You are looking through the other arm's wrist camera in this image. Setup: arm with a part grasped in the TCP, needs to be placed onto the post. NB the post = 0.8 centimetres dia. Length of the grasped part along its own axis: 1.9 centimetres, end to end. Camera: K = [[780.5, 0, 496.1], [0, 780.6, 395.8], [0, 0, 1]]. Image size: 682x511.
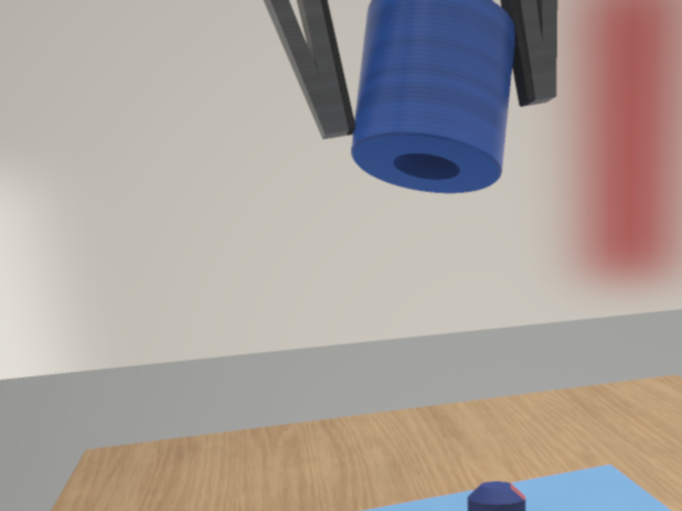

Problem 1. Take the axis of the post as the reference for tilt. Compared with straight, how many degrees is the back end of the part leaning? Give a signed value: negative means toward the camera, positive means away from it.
+11°

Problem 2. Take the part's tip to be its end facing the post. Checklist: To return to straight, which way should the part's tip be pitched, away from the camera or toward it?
The tip should be pitched 11° away from the camera.

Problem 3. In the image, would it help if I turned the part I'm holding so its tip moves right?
Yes

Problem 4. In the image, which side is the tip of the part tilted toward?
Left

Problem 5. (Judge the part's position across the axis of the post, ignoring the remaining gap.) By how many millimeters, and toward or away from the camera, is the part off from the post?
1.9 mm toward the camera.

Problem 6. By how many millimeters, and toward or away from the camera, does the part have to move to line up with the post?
1.9 mm away from the camera.

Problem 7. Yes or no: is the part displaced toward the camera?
Yes

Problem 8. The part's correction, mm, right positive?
9.1 mm

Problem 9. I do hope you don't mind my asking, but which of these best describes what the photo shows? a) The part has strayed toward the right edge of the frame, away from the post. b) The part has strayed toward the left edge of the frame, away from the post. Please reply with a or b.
b
